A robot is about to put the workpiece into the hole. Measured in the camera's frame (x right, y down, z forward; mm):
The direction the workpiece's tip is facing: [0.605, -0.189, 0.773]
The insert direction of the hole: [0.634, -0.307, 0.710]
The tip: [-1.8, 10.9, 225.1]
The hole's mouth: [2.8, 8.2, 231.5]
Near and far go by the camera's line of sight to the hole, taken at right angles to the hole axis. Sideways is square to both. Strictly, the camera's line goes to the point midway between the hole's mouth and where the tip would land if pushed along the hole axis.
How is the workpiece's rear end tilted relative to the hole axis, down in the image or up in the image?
up
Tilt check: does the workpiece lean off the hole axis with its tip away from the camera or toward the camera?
away
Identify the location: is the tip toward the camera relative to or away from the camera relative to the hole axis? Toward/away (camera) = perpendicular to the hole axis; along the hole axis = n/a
toward
